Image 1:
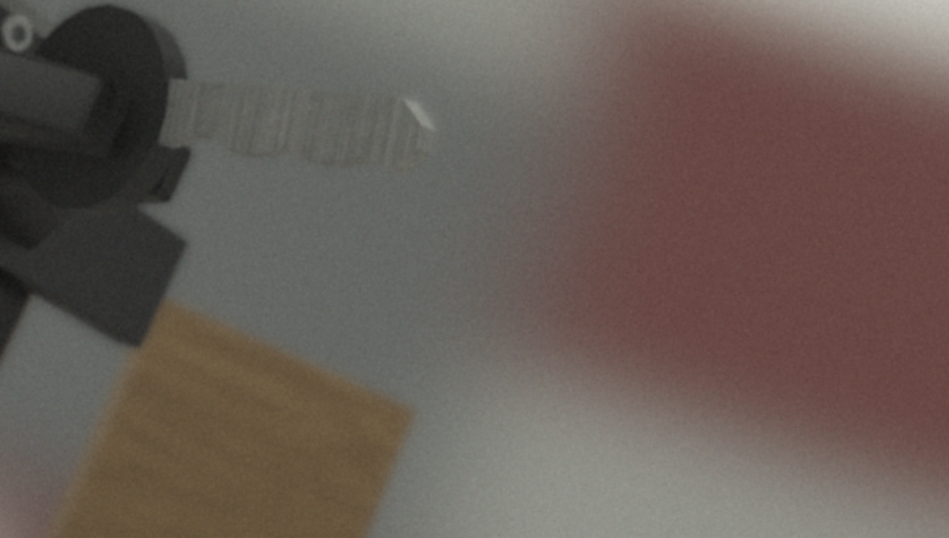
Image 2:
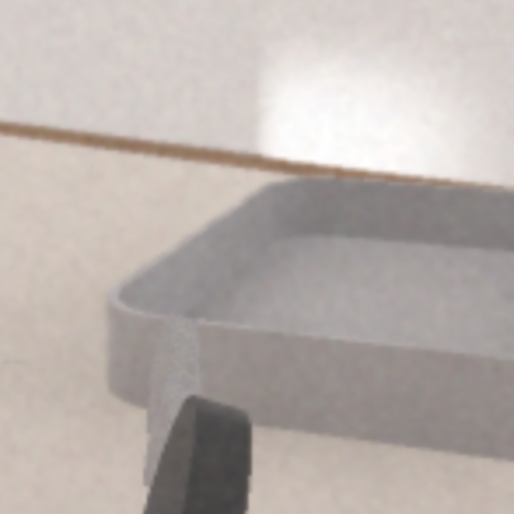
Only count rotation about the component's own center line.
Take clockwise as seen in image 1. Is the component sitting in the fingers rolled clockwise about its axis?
no

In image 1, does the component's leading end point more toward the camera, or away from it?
toward

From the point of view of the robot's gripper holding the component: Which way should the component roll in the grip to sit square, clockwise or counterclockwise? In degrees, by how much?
16 degrees counterclockwise

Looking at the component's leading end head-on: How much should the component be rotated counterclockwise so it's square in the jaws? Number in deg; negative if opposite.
-16

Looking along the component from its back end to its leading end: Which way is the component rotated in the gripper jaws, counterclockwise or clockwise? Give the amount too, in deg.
16 degrees clockwise
